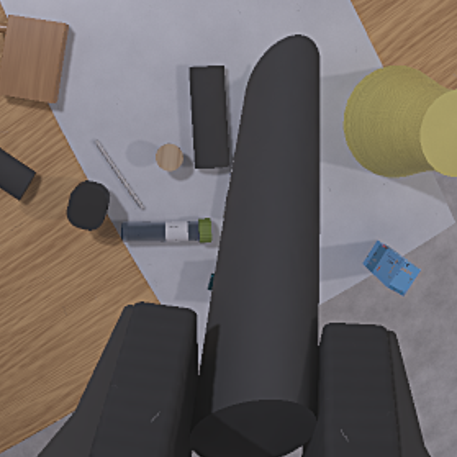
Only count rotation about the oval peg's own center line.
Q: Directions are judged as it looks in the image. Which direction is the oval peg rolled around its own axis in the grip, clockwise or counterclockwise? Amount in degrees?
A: clockwise, 17°
